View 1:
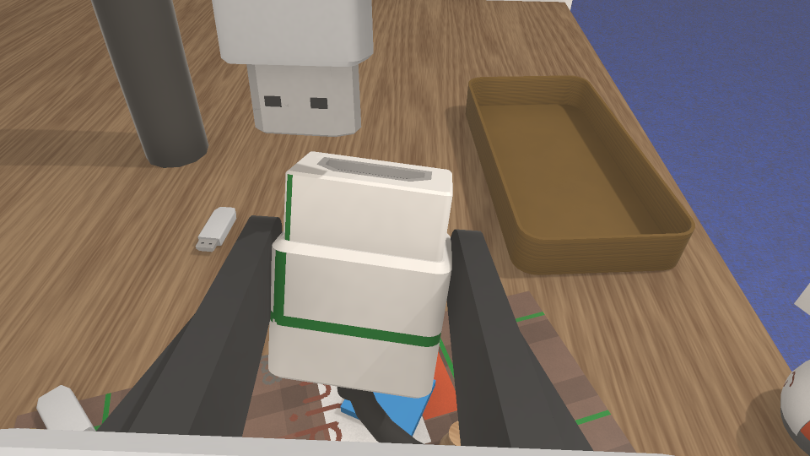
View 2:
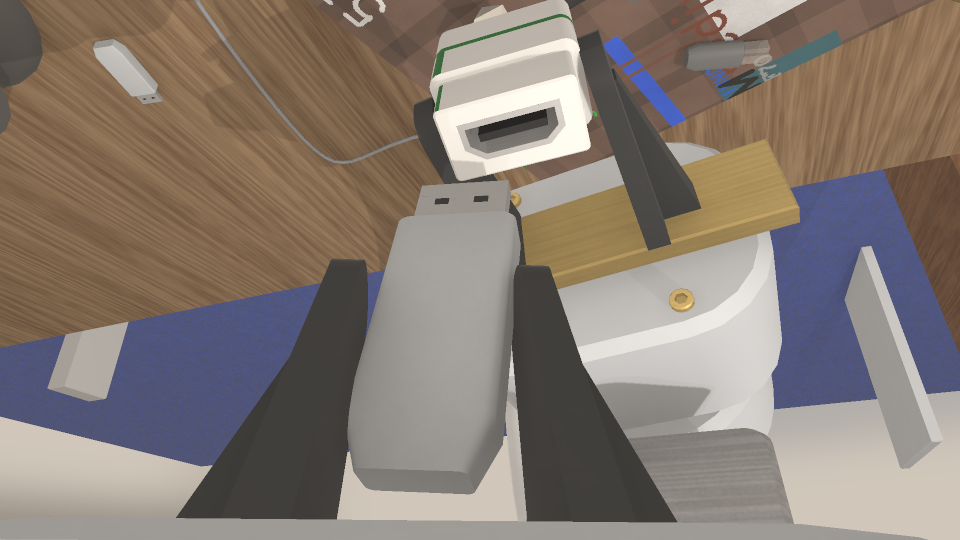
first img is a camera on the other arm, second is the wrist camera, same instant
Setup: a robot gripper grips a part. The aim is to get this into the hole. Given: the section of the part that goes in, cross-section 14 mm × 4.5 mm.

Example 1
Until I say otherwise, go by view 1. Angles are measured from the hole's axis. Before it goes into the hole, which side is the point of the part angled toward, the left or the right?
It's angled toward the right.
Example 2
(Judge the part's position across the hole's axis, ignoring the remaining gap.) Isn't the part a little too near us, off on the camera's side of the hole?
Yes
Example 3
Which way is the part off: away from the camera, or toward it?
toward
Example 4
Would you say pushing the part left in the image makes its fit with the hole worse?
Yes
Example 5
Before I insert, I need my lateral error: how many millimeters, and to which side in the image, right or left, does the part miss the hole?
9.9 mm, left
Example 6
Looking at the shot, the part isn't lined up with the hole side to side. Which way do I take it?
Right
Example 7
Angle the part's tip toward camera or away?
toward
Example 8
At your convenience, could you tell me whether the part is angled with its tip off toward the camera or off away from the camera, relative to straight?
Away
